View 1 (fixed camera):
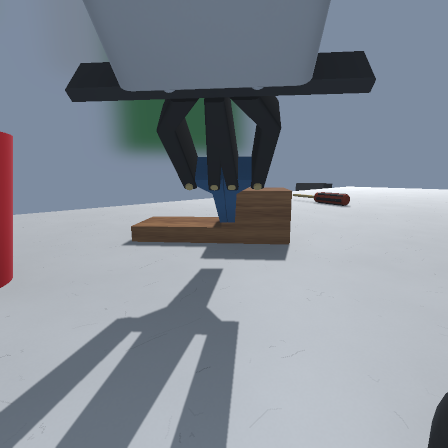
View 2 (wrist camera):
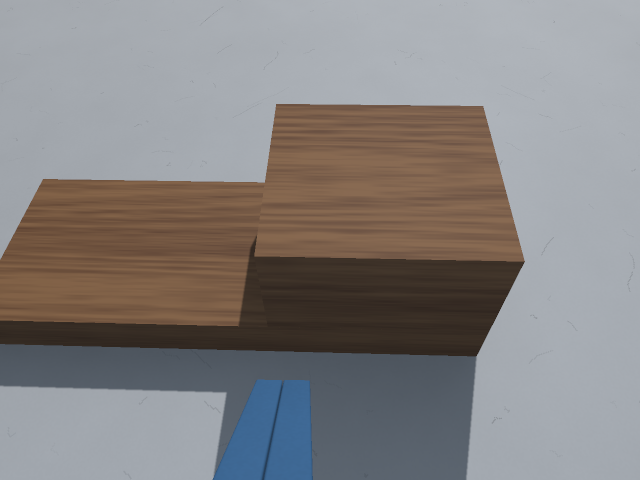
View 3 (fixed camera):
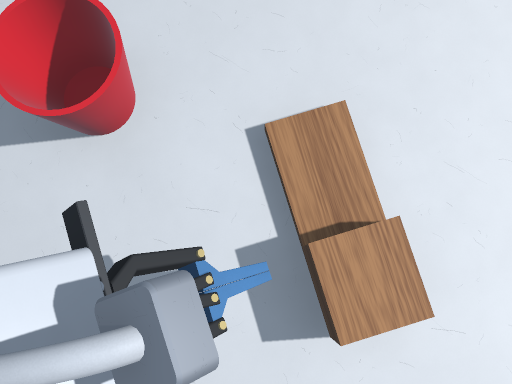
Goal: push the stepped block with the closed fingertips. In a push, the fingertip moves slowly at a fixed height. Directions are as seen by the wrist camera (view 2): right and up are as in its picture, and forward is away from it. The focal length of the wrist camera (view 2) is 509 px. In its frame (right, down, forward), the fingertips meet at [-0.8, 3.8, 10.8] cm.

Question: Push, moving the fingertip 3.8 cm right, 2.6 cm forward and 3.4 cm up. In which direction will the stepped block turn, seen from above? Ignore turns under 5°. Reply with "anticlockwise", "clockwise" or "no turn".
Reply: anticlockwise

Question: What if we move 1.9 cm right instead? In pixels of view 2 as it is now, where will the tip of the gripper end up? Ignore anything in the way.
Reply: [374, 419]

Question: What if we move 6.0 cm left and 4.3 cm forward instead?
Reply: [92, 368]

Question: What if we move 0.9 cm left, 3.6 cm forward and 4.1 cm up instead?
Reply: [259, 230]

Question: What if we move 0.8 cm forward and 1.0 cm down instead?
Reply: [286, 449]

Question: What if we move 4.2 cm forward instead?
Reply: [293, 370]

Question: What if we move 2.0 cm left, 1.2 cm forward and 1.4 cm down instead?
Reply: [202, 462]

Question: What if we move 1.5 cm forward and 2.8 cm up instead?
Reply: [287, 280]
